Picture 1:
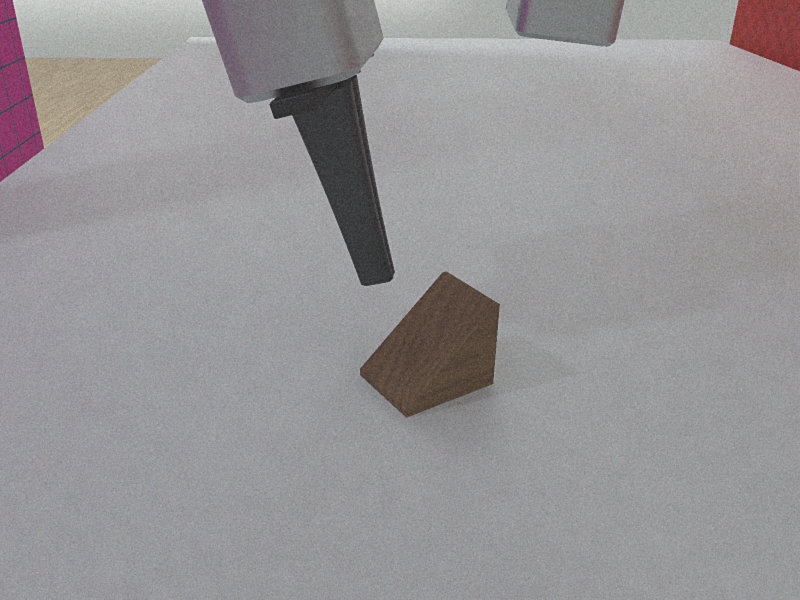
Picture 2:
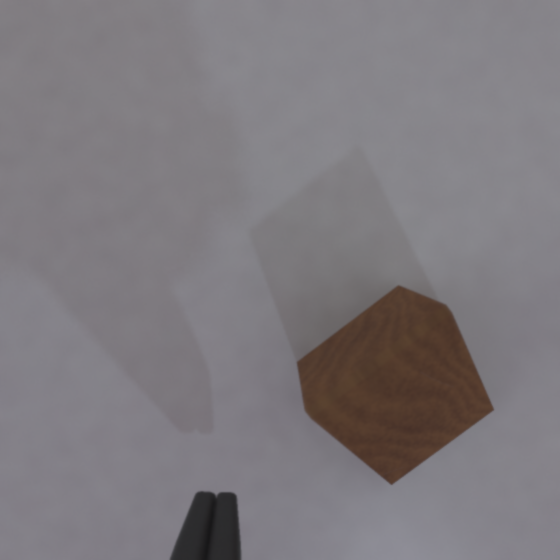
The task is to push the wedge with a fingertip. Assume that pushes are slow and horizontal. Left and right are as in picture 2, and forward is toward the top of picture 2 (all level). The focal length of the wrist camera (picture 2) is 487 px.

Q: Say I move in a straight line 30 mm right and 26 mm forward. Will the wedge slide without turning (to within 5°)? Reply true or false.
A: false

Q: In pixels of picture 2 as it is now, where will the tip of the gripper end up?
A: (347, 400)
